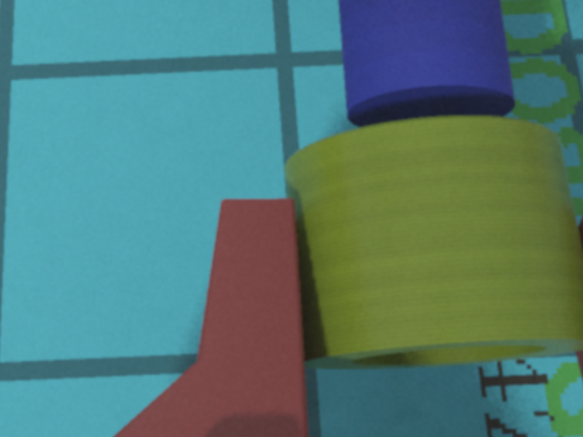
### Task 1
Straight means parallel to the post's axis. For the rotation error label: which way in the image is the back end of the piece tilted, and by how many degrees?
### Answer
Right, 2°

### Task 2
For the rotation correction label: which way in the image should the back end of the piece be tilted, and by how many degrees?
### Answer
Left, 2°

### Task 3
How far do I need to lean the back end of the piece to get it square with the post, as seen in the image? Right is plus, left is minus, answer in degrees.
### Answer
-2°

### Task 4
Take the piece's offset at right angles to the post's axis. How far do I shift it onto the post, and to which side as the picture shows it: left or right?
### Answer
1.5 mm to the right

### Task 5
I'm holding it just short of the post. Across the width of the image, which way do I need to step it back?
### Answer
To the right.

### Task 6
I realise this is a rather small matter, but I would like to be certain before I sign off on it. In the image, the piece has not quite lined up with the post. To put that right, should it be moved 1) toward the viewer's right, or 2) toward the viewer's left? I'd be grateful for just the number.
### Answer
1
